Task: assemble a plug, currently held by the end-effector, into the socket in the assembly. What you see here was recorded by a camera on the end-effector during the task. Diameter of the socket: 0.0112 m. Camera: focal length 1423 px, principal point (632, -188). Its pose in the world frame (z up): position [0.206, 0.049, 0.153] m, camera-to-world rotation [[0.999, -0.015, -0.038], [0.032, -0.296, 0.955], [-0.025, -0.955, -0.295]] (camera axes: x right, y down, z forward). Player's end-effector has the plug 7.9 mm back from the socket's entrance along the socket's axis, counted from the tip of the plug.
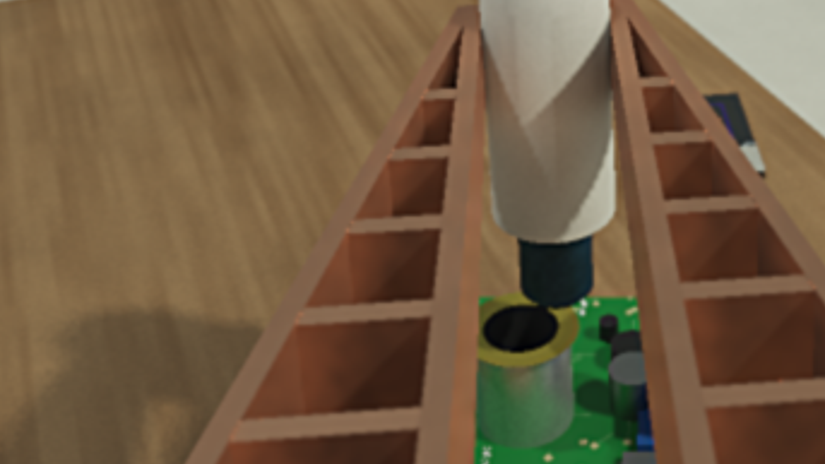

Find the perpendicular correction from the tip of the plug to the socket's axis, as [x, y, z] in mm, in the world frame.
[-5.9, 2.8, 0.0]
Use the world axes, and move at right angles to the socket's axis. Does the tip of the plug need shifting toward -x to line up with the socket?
yes
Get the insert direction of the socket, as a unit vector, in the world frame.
[0.00, 0.00, -1.00]
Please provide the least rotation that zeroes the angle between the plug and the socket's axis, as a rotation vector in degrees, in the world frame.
[0, 0, 0]
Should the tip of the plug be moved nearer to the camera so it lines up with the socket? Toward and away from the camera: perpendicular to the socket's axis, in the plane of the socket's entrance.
no
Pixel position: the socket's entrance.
(520, 328)
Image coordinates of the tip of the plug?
(557, 293)
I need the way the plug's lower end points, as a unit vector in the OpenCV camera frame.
[0.02, 0.96, 0.29]
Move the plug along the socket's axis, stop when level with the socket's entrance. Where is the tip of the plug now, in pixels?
(559, 340)
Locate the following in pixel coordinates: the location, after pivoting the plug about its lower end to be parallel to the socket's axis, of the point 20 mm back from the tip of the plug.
(551, 169)
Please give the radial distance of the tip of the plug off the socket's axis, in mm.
6.5
